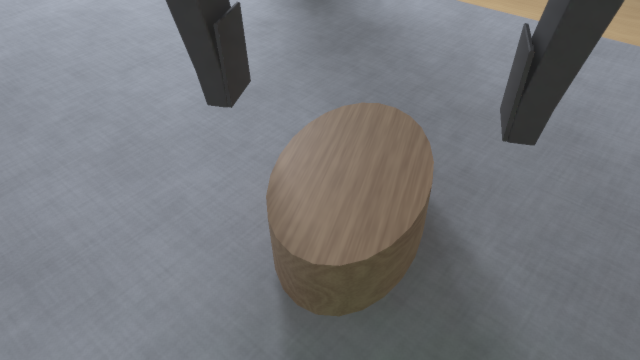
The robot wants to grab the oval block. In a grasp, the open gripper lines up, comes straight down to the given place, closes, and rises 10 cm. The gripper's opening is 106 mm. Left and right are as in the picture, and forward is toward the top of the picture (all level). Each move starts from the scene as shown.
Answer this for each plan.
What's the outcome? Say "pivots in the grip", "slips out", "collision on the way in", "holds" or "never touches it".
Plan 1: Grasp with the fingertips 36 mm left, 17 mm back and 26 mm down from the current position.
collision on the way in
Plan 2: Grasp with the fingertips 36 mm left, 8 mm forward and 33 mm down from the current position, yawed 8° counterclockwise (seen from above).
collision on the way in
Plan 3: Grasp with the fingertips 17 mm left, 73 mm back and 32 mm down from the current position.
slips out
